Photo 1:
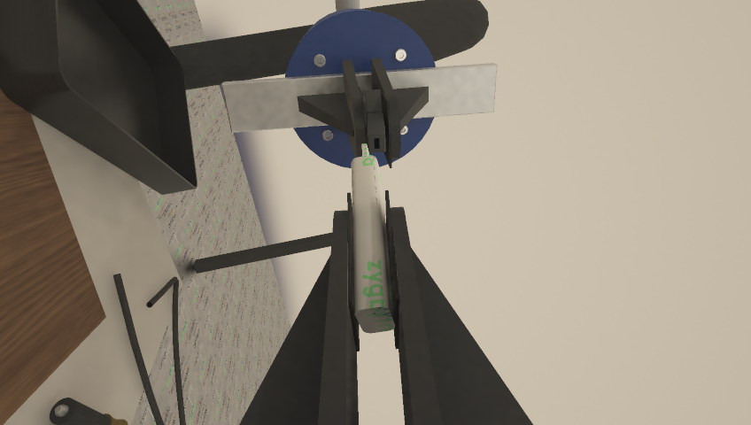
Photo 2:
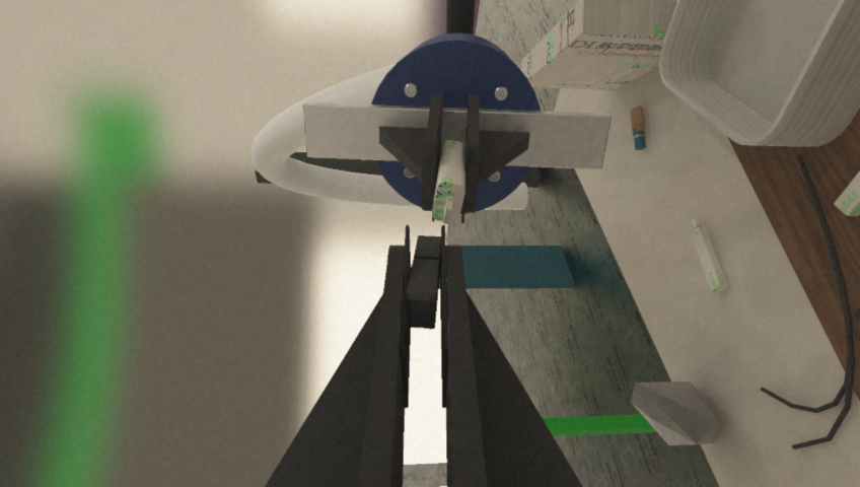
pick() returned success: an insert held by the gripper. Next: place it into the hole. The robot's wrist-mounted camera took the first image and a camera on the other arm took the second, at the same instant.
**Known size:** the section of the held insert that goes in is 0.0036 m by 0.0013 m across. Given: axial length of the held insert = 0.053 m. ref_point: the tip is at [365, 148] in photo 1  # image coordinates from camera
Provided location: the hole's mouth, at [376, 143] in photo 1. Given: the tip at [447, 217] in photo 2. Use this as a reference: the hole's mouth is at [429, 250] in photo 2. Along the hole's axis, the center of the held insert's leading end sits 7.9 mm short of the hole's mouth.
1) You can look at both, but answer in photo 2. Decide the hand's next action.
Turn the insert 9 degrees clockwise, as seen from its tail end. Shift the insert 3.1 mm left and 5.1 mm away from the camera. Then guide it straight in.
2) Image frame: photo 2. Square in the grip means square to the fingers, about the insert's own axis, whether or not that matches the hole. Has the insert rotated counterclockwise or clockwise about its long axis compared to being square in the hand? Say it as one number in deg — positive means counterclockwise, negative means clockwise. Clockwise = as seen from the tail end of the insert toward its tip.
9
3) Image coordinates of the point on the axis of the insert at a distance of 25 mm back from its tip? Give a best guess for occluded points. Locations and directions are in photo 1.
[369, 215]
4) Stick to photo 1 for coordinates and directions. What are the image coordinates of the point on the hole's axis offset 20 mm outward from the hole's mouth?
[380, 190]
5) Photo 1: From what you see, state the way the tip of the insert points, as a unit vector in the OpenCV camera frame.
[-0.05, -0.74, 0.67]
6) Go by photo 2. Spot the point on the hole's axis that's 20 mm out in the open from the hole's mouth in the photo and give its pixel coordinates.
[434, 215]
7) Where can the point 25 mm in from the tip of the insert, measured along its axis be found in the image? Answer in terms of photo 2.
[449, 182]
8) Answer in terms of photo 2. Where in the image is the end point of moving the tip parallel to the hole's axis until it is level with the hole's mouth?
[446, 231]
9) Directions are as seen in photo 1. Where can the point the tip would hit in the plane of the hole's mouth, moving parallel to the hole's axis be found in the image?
[364, 131]
